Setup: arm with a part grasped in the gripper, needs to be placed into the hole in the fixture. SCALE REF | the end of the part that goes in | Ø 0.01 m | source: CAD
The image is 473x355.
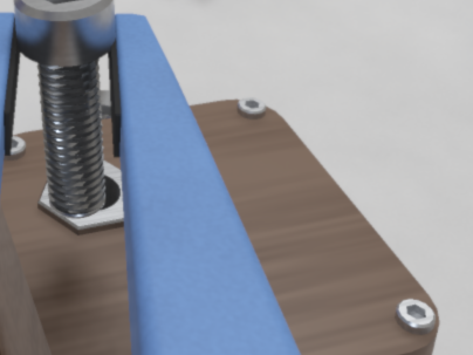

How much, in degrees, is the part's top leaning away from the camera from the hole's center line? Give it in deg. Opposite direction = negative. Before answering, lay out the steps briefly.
If it were straight, the part would be seen about 50° from end-on
It's seen about 51° from end-on
Its top leans 51 - 50 = 1° away from the camera, so its tip points towards the camera
=> +1

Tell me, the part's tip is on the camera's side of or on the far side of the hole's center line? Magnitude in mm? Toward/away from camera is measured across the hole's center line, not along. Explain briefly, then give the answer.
Tip at (77, 200), hole at (91, 191)
Gap along the axis ≈ 9.4 mm
Pushed straight in, it lands at (76, 243)
Its miss has a component of 52.4 px towards the camera
Scale that way ≈ 3.73 px/mm
Offset = 52.4 / 3.73 = 14.0 mm
=> camera's side, 14.0 mm

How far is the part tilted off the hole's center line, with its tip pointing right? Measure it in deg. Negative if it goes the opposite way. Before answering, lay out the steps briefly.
Tip at (77, 200)
30 mm back along its center line: (67, 49)
If it were straight, that would be at (79, 50)
The difference has a component of 12.6 px left
At about 6.35 px/mm, that's 12.6 / 6.35 = 2.0 mm
Its top leans asin(2.0 / 30) = 4° that way, so its tip points right
=> +4

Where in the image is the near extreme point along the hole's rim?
(90, 211)

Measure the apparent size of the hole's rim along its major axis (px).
59 px

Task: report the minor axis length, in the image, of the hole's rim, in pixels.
39 px
